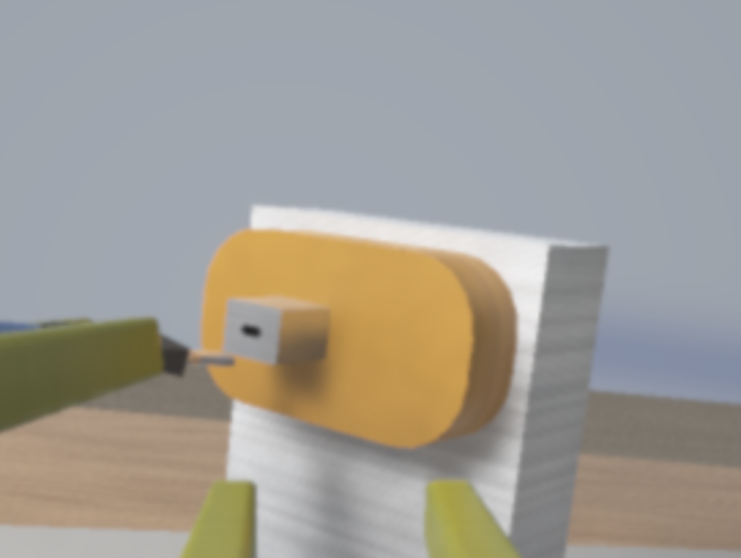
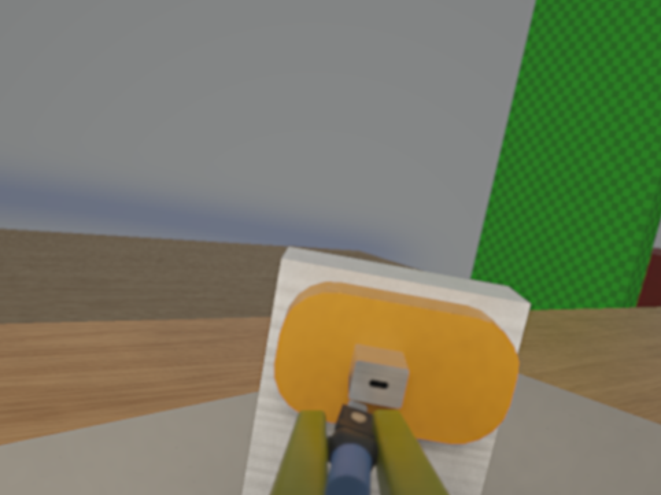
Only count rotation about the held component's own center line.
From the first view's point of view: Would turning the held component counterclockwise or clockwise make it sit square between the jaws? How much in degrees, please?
19° counterclockwise
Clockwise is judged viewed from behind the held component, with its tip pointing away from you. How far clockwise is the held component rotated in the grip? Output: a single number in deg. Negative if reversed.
+19
